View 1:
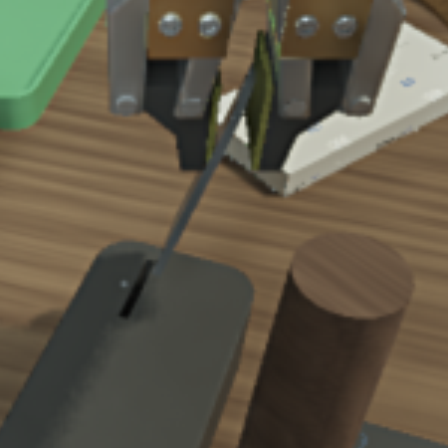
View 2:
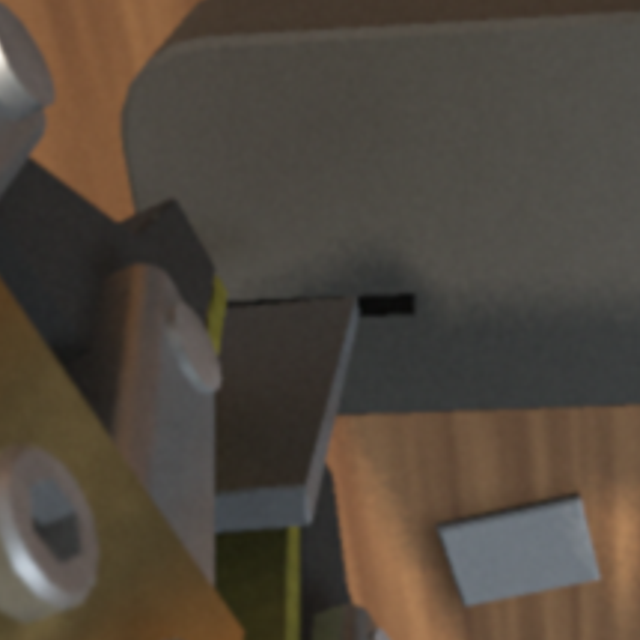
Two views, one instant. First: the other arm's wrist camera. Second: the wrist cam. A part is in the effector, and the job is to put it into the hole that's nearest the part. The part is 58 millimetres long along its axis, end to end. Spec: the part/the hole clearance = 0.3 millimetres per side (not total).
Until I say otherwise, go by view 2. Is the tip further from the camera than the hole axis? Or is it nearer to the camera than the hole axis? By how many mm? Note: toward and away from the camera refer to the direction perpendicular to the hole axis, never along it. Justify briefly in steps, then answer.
View 2: tip at [245, 316], hole at [312, 308]
View 1: tip at [167, 246], hole at [137, 288]
Let g be the gap along the axis, d the offset away from view 2's camera, and s the offset to the right in view 2
s ≈ -7.8 mm
In view 2 it looks 2.1 mm out along the axis: 0.47 g + 0.88 d + 0.06 s = 2.1
In view 1 it looks 12.8 mm out along the axis: 0.71 g + 0.38 d - 0.59 s = 12.8
Solving: g = 14.0 mm, d = -4.5 mm
=> 4.5 mm nearer
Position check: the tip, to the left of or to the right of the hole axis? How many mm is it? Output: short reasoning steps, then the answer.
Tip at [245, 316], hole at [312, 308]
Gap along the axis ≈ 14.1 mm
Pushed straight in, it lands at [259, 263]
Its miss has a component of 61.0 px to the left
Scale that way ≈ 7.85 px/mm
Offset = 61.0 / 7.85 = 7.8 mm
=> 7.8 mm left
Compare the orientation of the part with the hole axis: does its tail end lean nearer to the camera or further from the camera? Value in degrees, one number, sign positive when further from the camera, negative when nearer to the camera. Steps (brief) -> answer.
Tip at [245, 316]
10 mm back along its center line: [229, 336]
If it were straight, that would be at [232, 360]
The difference has a component of 21.7 px nearer to the camera
At about 8.22 px/mm, that's 21.7 / 8.22 = 2.6 mm
Its tail end leans asin(2.6 / 10) = 15° that way, so its tip points further from the camera
=> -15
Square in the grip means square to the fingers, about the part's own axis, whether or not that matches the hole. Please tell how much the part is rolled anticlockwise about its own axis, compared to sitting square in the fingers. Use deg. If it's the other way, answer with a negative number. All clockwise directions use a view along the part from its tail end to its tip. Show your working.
Across its tip, its midline runs from [134, 326] to [357, 306]
Square in the fingers, that would run from [145, 360] to [348, 271]
So it's rolled about 18° clockwise
=> -18
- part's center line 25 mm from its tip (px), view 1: [197, 186]
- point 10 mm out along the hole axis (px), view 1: [138, 264]
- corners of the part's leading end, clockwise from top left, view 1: [174, 216], [182, 220], [159, 277], [151, 273]
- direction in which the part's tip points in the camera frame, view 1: [-0.29, 0.52, 0.81]
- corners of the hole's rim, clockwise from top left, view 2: [209, 301], [414, 293], [415, 315], [212, 323]
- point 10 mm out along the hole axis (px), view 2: [306, 346]
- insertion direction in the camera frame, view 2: [0.03, -0.50, 0.86]
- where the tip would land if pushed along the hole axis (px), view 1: [164, 280]
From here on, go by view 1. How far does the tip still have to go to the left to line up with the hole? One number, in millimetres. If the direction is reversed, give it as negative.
8.0
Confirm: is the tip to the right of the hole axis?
yes
